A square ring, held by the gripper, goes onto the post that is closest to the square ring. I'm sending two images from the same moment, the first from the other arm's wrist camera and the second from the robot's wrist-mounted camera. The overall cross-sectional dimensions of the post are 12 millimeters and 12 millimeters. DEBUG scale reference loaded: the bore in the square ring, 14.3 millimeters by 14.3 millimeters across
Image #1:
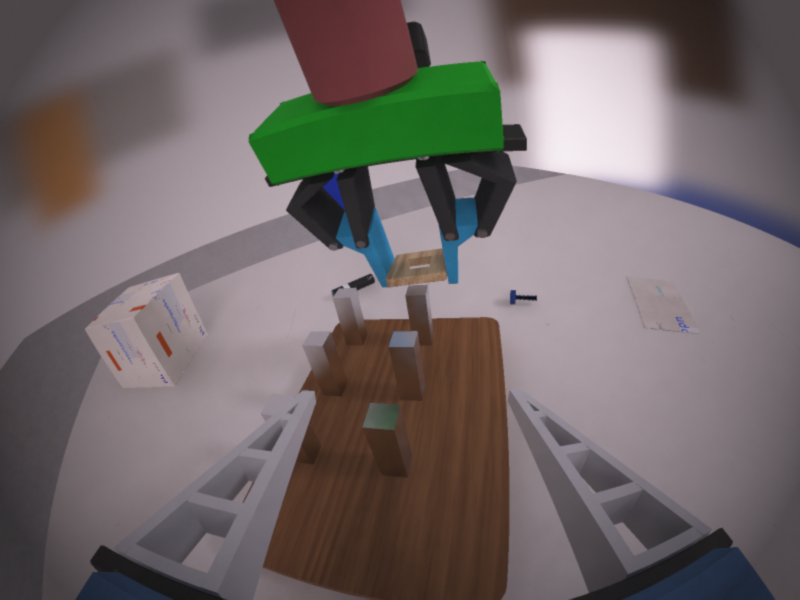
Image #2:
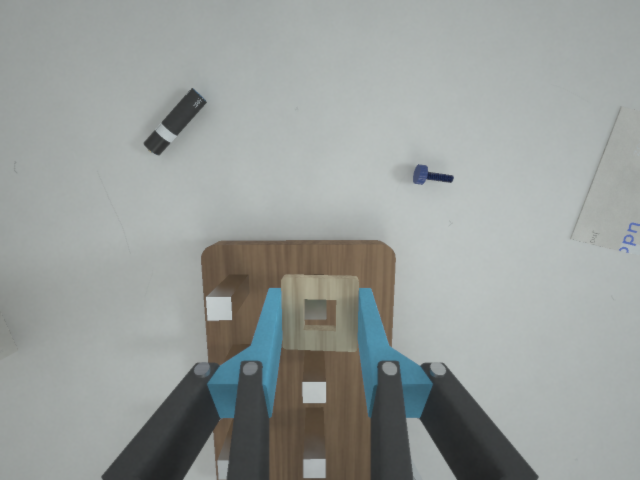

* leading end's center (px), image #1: [420, 270]
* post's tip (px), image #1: [416, 290]
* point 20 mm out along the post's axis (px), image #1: [412, 259]
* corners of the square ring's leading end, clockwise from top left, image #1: [398, 262], [449, 255], [446, 280], [387, 287]
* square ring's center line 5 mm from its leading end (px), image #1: [418, 262]
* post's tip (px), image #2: [314, 308]
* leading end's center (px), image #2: [320, 310]
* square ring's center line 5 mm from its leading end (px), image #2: [319, 315]
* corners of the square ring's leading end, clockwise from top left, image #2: [283, 274], [358, 275], [356, 345], [284, 343]
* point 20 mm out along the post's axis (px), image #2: [313, 327]
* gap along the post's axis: 11 mm
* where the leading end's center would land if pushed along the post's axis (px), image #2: [320, 301]
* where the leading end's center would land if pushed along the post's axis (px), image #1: [422, 286]

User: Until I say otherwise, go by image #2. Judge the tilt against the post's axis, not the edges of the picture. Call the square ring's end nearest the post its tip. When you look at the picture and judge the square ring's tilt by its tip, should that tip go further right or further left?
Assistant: The tip should go further left.

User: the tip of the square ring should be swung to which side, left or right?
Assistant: left

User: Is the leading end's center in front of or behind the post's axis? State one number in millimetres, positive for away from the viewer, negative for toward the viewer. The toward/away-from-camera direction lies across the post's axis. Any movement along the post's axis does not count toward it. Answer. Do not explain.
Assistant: -3

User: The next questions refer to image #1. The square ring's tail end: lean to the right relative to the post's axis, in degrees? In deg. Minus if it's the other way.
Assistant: -5

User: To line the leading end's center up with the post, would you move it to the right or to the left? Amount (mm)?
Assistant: left, 4 mm
